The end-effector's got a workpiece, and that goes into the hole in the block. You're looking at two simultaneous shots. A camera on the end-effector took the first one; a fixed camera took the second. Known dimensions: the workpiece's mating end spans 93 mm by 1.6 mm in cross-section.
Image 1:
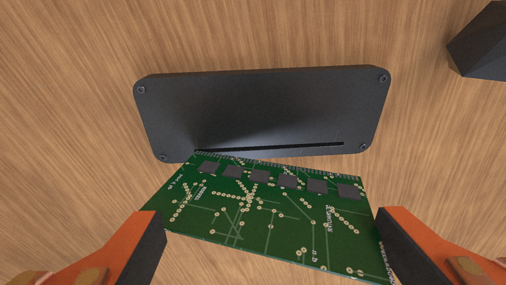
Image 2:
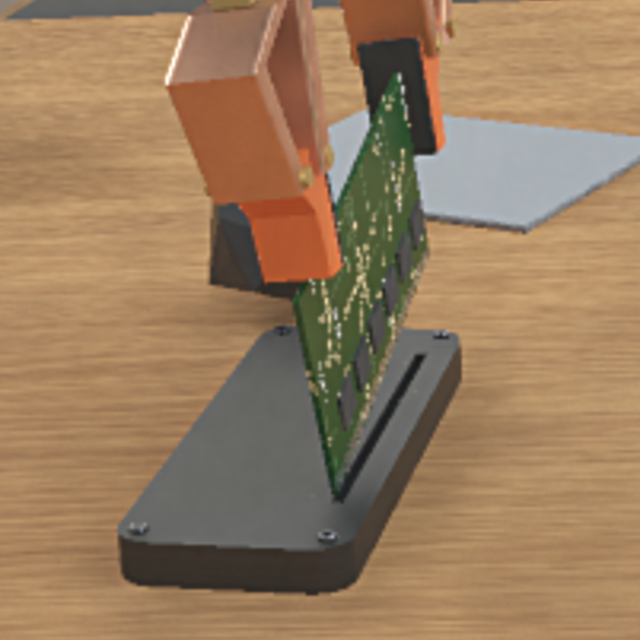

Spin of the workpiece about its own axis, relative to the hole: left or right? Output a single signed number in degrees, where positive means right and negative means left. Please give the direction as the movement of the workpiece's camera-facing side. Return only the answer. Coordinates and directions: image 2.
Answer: -3

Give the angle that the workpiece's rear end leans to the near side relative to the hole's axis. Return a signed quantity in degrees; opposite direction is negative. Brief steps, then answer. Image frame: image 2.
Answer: If it were straight, the workpiece would be seen about 69° from end-on
It's seen about 54° from end-on
Its rear end leans 69 - 54 = 15° to the near side, so its leading end points to the far side
So: +15

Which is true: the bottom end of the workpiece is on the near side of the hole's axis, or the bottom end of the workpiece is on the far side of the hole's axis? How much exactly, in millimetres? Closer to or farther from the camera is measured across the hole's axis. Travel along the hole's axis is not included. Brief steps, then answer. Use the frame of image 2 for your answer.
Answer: Image 2: leading end at [383, 367], hole at [381, 422]
Image 1: leading end at [271, 163], hole at [269, 147]
Let g be the gap along the axis, d the offset away from image 2's camera, and s the offset to the right in image 2
s ≈ 1.1 mm
In image 2 it looks 13.1 mm out along the axis: 0.93 g + 0.37 d = 13.1
In image 1 it looks -0.9 mm across the axis (right is positive): 1.0 d + 0.05 s = -0.9
Solving: g = 14.5 mm, d = -1.0 mm
So: Near side, 1.0 mm
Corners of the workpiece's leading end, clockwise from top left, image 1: [200, 150], [355, 175], [354, 177], [200, 153]
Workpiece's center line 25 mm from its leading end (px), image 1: [262, 193]
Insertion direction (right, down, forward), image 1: [-0.04, -0.51, 0.86]
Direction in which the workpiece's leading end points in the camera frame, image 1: [0.25, -0.47, 0.85]
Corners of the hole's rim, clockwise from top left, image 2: [415, 355], [425, 355], [343, 500], [332, 499]
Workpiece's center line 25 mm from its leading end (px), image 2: [367, 282]
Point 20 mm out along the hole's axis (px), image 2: [377, 344]
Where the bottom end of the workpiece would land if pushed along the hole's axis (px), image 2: [386, 424]
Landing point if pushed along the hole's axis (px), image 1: [268, 149]
